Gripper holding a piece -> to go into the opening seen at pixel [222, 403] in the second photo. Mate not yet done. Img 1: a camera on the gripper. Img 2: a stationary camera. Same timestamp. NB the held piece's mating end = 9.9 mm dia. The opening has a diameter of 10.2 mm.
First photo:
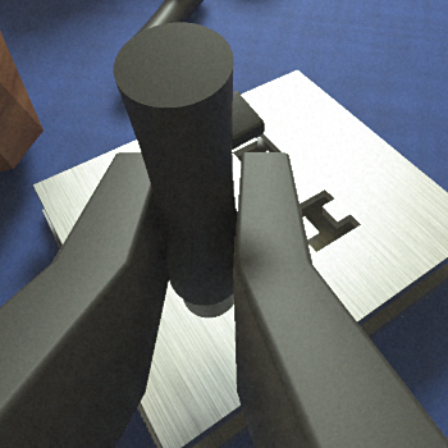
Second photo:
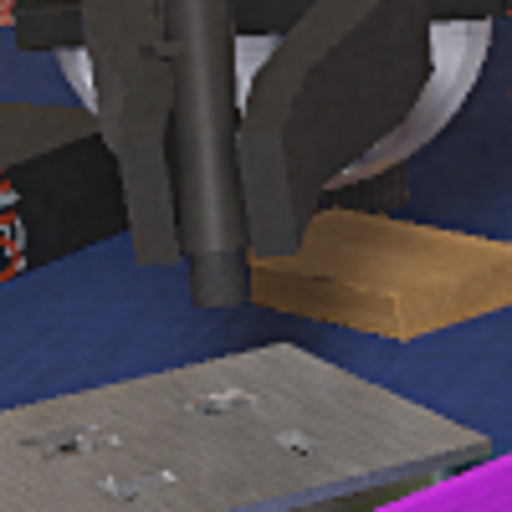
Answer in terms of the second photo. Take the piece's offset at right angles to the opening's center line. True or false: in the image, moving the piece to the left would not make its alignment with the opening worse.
True
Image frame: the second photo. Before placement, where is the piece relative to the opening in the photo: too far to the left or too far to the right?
It's too far to the right.
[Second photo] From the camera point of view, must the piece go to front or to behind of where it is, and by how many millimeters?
To front, 11.0 mm
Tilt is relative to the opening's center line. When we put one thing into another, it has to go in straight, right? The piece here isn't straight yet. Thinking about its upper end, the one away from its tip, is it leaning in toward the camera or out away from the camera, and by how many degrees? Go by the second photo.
Out away from the camera, 9 degrees.
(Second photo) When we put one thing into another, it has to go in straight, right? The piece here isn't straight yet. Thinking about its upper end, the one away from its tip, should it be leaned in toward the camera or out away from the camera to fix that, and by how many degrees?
In toward the camera, 9 degrees.
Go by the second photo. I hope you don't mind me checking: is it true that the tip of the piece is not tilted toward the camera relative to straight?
No
